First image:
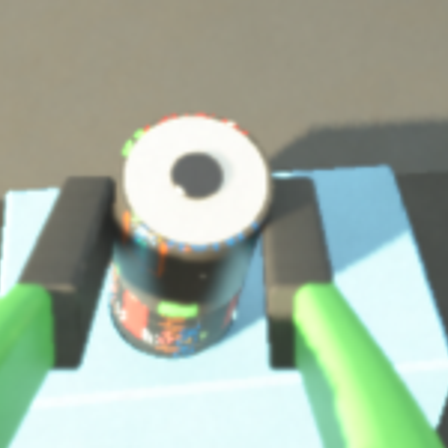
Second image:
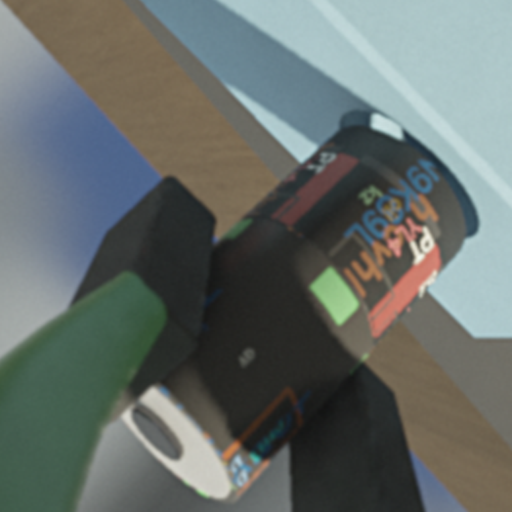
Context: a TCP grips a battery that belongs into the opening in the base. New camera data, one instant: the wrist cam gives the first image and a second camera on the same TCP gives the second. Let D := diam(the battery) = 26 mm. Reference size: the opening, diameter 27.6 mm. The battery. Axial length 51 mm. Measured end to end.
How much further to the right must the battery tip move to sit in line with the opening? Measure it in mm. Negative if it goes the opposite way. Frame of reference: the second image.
-0.5
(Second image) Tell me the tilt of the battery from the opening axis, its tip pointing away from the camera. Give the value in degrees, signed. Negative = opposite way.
+12
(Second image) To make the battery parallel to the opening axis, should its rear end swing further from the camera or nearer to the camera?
further
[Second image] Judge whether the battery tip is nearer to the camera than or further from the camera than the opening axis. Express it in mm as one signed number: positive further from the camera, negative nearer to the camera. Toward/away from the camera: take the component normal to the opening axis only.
-2.3
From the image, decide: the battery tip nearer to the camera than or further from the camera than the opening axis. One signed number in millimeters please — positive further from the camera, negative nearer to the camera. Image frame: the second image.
-2.3
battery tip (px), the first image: [173, 297]
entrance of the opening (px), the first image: [173, 299]
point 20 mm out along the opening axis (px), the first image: [172, 241]
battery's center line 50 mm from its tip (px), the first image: [196, 177]
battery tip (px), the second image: [394, 194]
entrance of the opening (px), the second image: [407, 176]
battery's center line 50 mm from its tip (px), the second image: [160, 429]
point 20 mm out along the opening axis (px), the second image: [322, 268]
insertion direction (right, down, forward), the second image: [0.67, -0.69, 0.28]
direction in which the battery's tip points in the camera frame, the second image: [0.66, -0.59, 0.47]
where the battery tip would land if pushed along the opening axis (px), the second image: [413, 173]
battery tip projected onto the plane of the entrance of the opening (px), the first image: [173, 309]
